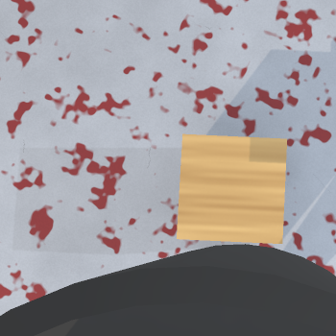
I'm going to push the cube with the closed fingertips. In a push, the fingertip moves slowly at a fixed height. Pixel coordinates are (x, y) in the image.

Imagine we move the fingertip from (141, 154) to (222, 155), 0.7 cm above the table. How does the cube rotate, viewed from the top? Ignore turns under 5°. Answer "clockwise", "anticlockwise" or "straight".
clockwise
